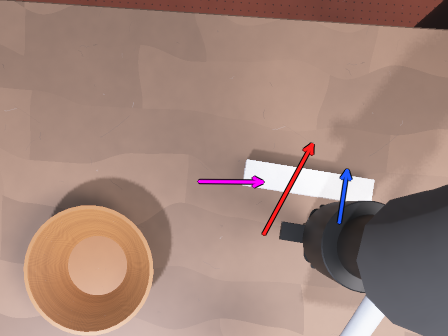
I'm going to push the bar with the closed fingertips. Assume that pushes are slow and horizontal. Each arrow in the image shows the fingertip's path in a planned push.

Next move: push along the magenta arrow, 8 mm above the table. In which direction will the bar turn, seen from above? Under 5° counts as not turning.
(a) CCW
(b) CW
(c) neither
c
